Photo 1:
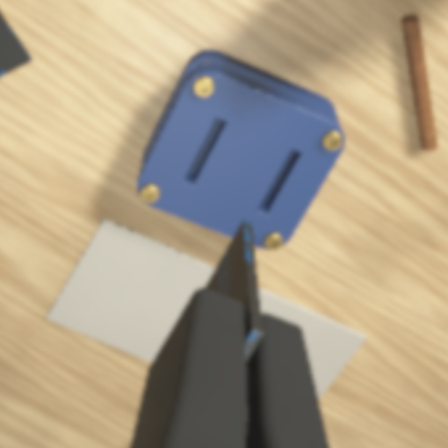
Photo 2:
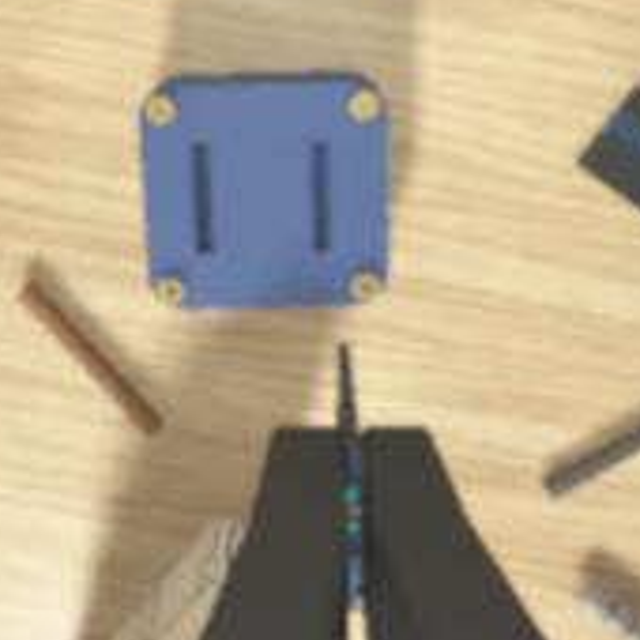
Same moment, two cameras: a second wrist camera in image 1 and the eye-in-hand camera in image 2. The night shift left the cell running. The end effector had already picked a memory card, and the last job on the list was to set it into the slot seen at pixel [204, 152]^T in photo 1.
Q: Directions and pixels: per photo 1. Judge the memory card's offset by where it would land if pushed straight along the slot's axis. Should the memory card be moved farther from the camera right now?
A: Yes

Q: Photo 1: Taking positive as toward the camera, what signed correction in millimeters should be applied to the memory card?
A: -17 mm

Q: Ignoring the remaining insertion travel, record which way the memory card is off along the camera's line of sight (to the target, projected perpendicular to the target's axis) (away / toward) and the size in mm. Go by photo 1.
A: Toward, 17 mm

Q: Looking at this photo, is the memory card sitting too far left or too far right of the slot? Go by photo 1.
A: It's sitting too far right.

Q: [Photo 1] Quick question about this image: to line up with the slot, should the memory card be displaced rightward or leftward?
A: It should be displaced leftward.

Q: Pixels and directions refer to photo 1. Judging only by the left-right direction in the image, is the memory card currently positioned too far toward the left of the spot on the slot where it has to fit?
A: No
